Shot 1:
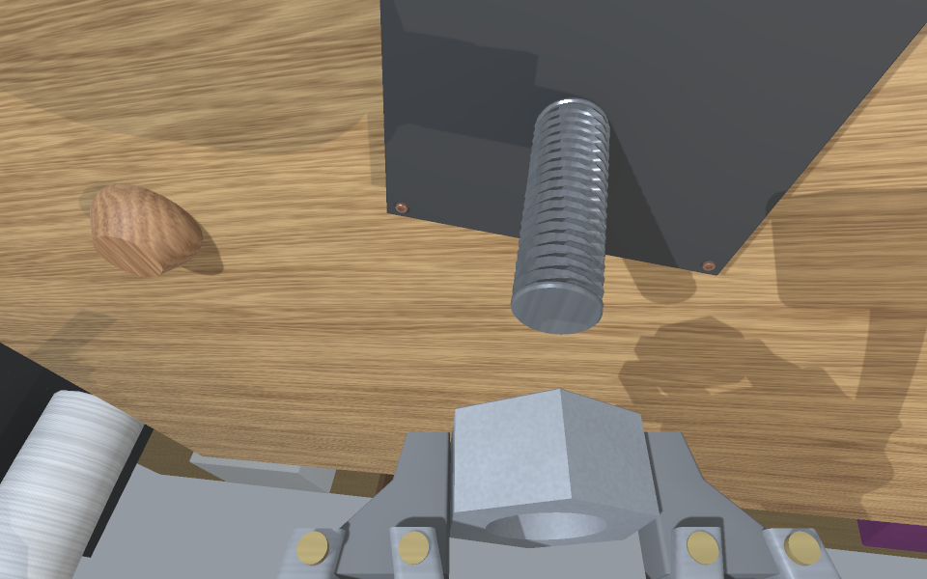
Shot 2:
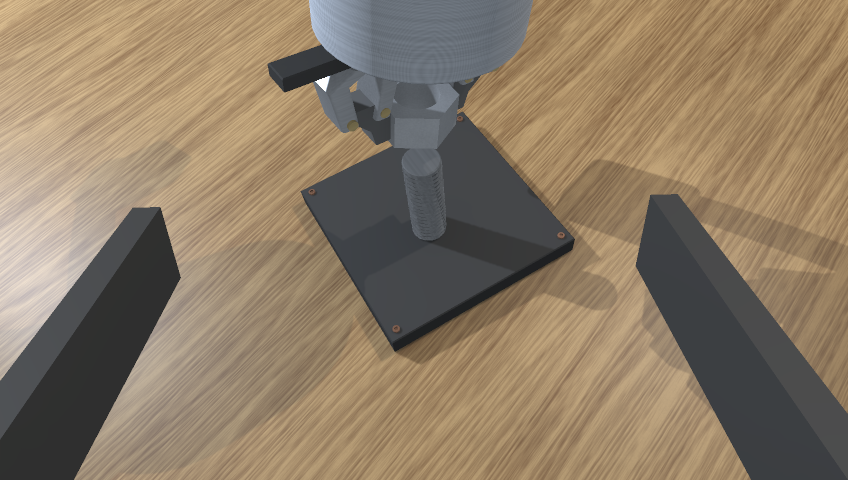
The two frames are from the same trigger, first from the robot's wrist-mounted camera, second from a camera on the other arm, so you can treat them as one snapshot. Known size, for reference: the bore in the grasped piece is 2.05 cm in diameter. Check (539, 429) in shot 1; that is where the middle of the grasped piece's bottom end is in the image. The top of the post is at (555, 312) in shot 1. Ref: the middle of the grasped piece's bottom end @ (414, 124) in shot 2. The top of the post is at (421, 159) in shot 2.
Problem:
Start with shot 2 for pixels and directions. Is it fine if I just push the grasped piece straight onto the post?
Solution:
No. Swing the grasped piece's rear end 8 degrees left and 5 degrees to the near side, pivoting on its leading end. Shift the grasped piece 1 mm right and 1 mm to the far side. Then guide it straight on.
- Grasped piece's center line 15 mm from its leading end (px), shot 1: (545, 514)
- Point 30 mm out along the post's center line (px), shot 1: (543, 451)
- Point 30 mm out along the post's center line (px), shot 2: (416, 116)
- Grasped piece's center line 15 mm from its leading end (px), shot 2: (416, 97)
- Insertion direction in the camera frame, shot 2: [0.07, 0.53, 0.85]
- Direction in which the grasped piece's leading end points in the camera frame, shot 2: [-0.05, 0.62, 0.79]
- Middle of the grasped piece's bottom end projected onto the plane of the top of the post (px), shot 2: (419, 161)
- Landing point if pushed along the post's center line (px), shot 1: (550, 311)
